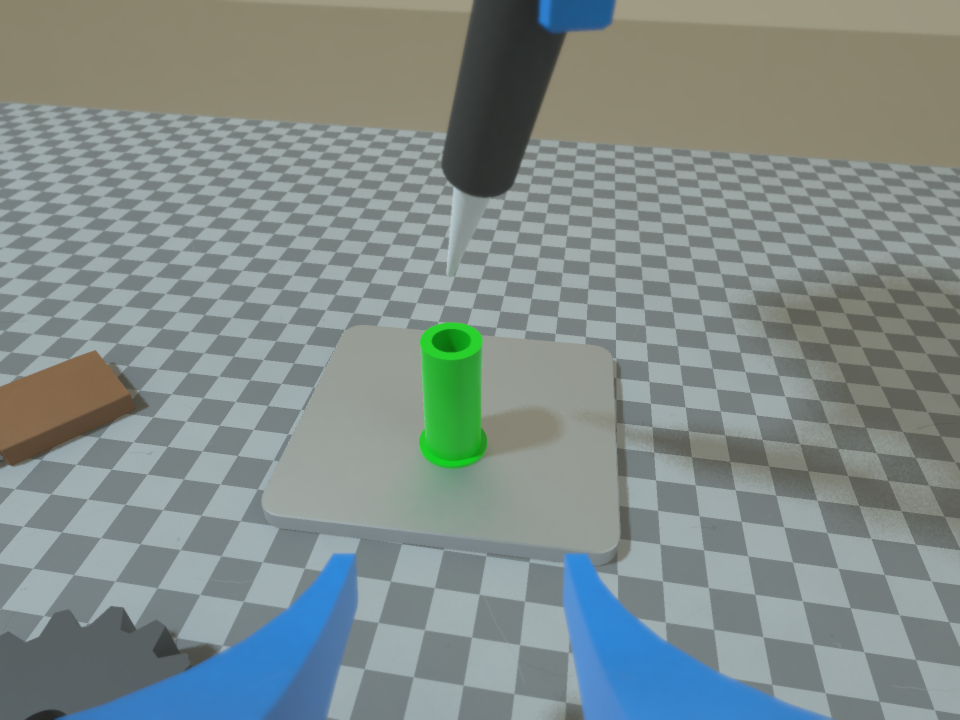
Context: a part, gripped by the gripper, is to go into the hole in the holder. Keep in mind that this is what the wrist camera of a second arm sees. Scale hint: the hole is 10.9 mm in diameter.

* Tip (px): (450, 273)
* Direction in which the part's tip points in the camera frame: [-0.19, 0.44, 0.87]
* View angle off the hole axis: 53°
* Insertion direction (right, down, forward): [-0.01, 0.78, 0.62]
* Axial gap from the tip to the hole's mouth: 20.6 mm
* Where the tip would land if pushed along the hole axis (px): (451, 338)
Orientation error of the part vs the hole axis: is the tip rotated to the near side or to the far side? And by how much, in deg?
Far side, 25°
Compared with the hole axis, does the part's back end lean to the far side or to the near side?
Near side
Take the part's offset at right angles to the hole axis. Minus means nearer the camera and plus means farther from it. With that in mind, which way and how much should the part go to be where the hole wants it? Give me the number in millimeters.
-0.9 mm
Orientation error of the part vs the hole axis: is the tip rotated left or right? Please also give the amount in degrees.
Left, 9°
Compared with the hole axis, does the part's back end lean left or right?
Right
